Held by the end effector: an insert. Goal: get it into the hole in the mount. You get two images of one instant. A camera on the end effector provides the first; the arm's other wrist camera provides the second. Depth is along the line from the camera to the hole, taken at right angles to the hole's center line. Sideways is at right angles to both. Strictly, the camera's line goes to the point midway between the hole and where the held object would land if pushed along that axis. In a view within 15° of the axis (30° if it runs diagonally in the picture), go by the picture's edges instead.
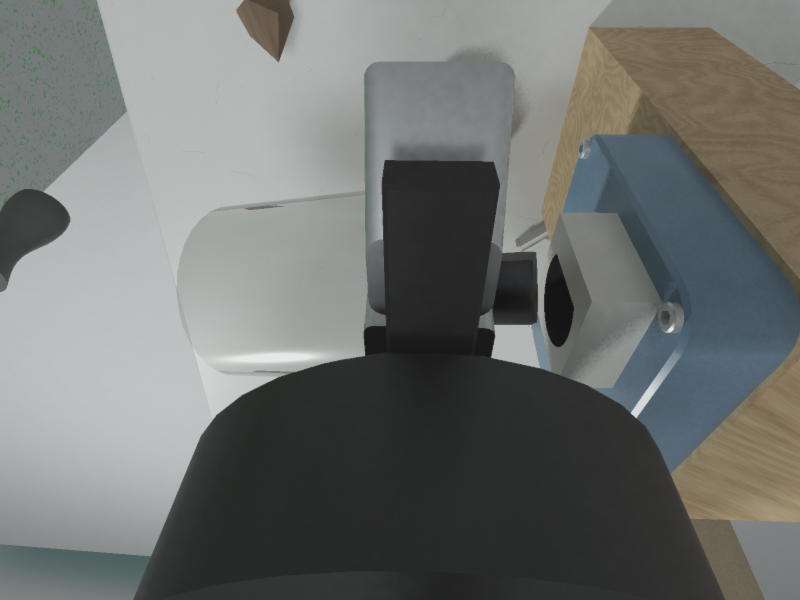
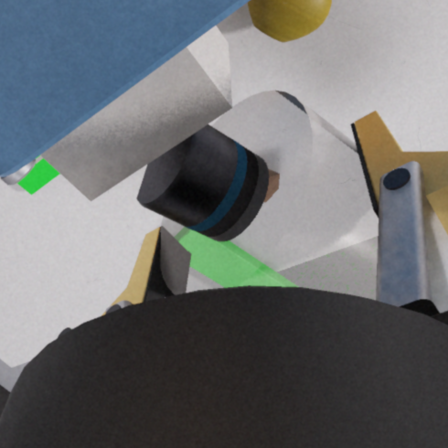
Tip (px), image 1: (535, 280)
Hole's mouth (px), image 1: (557, 299)
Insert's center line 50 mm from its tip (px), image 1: (345, 287)
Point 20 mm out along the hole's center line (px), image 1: (475, 298)
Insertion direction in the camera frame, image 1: [1.00, 0.02, -0.03]
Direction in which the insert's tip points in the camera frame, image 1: [0.94, -0.02, -0.33]
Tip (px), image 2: (161, 157)
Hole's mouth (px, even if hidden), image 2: (164, 116)
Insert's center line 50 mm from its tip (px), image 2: (322, 245)
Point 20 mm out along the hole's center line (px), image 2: (225, 188)
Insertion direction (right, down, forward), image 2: [-0.57, -0.63, -0.53]
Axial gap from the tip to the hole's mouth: 6.6 mm
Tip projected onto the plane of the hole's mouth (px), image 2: (139, 133)
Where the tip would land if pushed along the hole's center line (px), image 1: (563, 280)
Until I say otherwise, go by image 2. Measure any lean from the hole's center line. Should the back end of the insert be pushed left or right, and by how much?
Left, 18°
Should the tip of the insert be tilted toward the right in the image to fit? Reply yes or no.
yes
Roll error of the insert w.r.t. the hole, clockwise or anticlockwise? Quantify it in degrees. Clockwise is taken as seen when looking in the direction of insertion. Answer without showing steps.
Anticlockwise, 34°
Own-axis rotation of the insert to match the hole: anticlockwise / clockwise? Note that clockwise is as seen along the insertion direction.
Clockwise
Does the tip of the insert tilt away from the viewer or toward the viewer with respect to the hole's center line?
Toward
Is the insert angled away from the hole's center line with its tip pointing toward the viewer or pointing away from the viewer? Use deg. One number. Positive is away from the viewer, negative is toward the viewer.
-5
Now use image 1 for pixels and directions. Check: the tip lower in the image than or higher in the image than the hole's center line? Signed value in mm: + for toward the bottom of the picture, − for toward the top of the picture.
-4.6
